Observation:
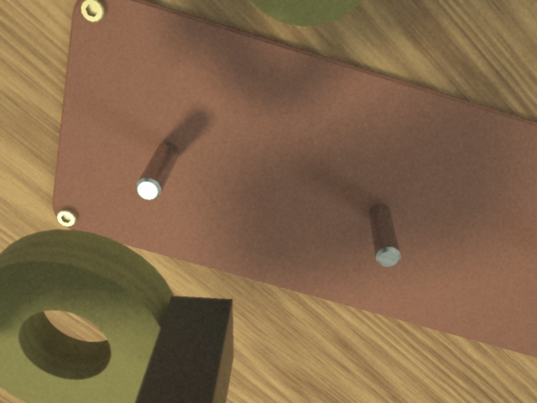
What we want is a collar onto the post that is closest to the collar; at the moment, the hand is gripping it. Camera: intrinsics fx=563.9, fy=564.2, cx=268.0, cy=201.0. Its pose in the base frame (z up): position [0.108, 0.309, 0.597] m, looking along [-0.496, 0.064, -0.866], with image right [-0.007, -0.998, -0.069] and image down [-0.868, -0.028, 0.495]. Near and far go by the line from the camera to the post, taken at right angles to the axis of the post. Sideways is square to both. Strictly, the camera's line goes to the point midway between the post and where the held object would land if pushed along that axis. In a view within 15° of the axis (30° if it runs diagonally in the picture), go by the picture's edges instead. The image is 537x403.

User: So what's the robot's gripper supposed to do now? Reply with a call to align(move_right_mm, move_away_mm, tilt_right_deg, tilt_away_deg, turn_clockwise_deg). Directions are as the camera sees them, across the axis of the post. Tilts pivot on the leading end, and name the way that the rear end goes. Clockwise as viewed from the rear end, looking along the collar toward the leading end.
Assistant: align(0.0, -0.1, 0, 0, 0)

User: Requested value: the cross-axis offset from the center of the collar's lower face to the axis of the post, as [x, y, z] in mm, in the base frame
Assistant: [0.1, 0.0, 0.0]

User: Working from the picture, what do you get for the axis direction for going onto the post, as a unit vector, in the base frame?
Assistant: [0.00, 0.00, -1.00]

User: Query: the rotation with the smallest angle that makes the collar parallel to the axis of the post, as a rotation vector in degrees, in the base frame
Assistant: [0, 0, 0]

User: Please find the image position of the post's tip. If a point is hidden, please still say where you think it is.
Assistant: (147, 190)

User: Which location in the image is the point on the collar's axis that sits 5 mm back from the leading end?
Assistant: (74, 329)

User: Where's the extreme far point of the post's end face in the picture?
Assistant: (143, 197)

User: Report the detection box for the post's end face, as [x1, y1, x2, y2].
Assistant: [138, 182, 157, 199]

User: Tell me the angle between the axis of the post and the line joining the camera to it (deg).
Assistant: 33°

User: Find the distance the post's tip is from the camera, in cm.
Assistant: 14.2 cm

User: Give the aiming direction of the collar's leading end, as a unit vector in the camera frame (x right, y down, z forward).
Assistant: [0.07, -0.49, 0.87]

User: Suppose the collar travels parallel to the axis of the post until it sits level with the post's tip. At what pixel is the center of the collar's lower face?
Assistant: (147, 191)
